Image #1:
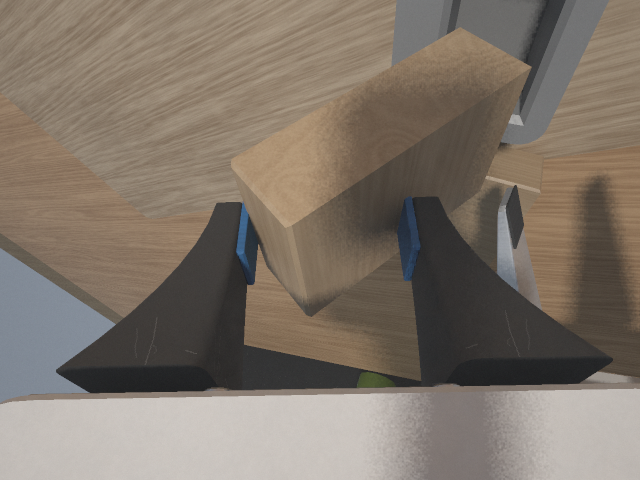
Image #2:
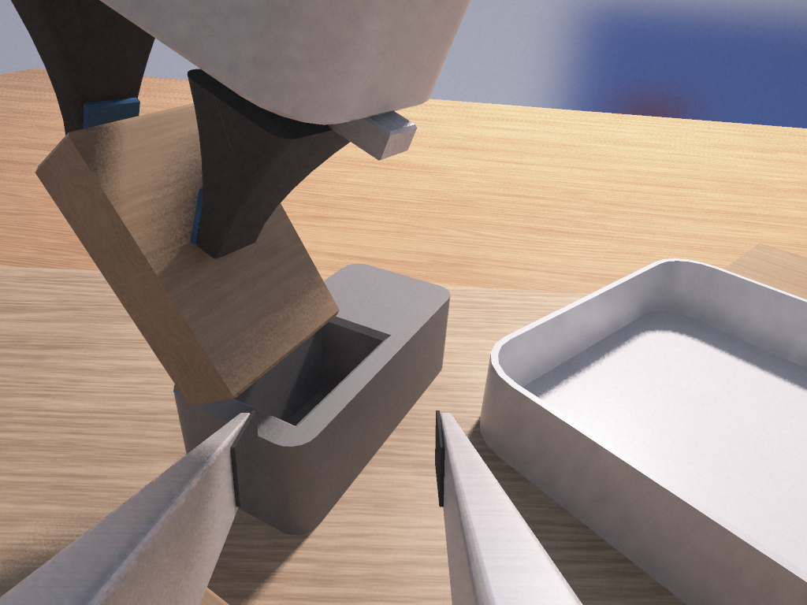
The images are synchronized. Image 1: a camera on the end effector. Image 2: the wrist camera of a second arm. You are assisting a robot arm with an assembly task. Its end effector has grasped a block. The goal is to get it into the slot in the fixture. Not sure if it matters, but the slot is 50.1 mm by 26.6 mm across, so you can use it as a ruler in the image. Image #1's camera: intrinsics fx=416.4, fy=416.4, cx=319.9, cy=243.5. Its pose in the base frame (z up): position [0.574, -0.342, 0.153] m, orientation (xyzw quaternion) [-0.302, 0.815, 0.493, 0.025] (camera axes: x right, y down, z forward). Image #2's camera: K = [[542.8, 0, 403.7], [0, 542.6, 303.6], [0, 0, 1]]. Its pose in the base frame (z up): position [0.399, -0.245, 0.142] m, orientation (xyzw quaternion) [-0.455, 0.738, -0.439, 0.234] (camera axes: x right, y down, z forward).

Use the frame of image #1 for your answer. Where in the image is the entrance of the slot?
[497, 35]
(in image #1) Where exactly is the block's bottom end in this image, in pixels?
[473, 117]
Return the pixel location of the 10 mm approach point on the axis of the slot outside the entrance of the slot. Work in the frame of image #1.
[492, 55]
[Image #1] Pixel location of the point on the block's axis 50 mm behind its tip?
[337, 208]
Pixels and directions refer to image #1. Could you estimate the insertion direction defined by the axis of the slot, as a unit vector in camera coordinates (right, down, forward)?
[0.34, -0.79, 0.51]
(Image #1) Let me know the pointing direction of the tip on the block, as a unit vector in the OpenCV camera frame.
[0.79, -0.55, 0.28]
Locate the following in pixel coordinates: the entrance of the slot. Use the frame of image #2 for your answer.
[309, 360]
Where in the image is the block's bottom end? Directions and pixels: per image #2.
[270, 357]
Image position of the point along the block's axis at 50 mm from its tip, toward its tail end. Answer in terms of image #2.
[175, 199]
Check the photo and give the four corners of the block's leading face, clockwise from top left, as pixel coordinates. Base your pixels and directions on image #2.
[195, 405], [296, 326], [337, 314], [236, 397]
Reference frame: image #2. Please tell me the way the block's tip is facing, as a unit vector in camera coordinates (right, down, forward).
[0.44, 0.86, 0.24]
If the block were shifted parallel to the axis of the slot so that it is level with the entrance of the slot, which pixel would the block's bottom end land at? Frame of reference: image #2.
[273, 390]
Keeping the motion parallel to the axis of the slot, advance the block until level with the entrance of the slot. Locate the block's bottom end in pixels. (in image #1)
[479, 92]
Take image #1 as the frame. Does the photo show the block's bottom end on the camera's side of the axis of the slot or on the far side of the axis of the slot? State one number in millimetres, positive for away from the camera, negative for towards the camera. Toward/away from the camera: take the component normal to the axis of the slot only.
17.7
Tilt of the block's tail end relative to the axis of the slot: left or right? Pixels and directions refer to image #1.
Left
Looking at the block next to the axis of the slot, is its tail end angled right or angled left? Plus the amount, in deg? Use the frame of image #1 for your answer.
Left, 33 deg
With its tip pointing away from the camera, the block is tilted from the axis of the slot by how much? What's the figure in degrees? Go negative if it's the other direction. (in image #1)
0
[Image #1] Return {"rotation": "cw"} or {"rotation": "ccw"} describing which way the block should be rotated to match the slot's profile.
{"rotation": "ccw"}
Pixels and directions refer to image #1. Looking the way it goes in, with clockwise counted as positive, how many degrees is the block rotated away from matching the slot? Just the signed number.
+2
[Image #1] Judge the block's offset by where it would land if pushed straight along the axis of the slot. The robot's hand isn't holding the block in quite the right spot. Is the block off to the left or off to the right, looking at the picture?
It's off to the left.
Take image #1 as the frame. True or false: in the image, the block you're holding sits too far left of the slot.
True
